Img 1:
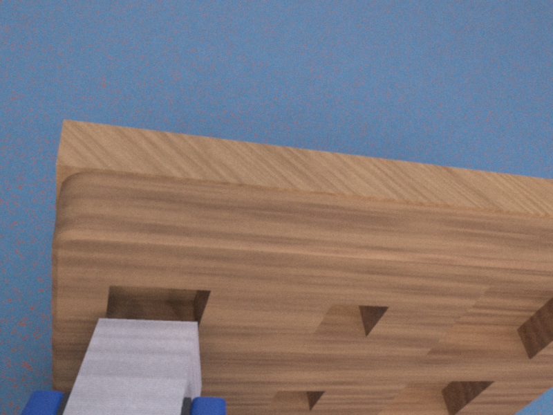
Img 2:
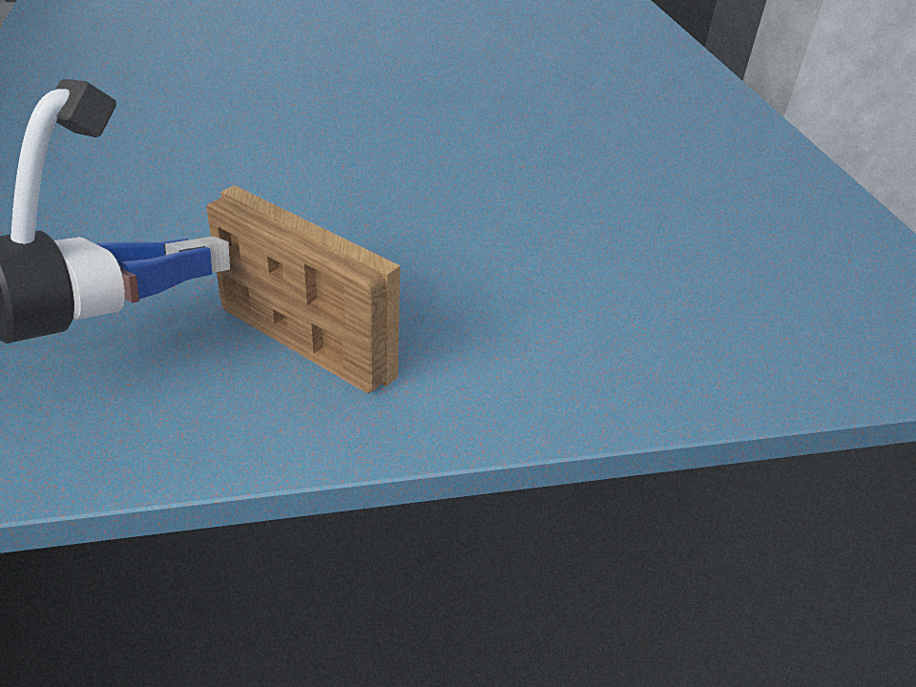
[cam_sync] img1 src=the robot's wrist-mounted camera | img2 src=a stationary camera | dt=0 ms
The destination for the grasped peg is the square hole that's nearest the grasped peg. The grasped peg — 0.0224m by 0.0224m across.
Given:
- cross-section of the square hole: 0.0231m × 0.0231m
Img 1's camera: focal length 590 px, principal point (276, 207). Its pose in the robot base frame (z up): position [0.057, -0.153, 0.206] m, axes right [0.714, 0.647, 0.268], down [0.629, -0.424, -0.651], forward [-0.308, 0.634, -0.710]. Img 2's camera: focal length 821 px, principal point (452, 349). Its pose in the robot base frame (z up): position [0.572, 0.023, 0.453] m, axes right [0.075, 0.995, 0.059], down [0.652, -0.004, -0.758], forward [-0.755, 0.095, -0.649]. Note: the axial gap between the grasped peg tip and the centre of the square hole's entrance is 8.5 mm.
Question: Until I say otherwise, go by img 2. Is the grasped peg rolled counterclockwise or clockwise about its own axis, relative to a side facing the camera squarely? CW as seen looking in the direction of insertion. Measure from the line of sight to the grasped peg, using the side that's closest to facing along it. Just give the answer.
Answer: Clockwise

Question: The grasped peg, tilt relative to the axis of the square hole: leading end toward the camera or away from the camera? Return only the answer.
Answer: Toward

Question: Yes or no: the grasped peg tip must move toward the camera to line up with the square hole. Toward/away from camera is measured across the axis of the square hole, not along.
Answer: Yes

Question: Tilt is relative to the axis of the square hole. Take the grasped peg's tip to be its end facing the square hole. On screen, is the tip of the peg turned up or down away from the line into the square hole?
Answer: down

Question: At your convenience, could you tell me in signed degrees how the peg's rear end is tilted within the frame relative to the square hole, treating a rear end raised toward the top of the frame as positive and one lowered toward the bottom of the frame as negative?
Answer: +17°

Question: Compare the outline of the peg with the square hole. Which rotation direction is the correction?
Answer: Clockwise
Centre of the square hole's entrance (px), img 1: (155, 314)
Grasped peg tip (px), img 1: (152, 353)
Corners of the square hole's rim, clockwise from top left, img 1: (109, 285), (211, 290), (194, 338), (103, 336)
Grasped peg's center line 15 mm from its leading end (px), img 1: (139, 406)
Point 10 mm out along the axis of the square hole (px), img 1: (154, 351)
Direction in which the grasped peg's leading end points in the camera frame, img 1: [0.03, -0.57, 0.82]
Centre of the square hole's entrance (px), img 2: (229, 244)
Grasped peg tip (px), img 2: (221, 252)
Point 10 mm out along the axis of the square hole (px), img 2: (219, 249)
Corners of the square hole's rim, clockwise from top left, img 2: (217, 226), (237, 237), (241, 261), (221, 251)
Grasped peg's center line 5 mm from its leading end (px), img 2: (216, 253)
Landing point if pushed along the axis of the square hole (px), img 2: (230, 248)
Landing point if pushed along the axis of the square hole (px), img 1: (153, 322)

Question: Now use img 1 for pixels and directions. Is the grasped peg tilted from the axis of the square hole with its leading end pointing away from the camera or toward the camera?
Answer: Away

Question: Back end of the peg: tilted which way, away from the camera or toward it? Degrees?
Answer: Toward the camera, 13°
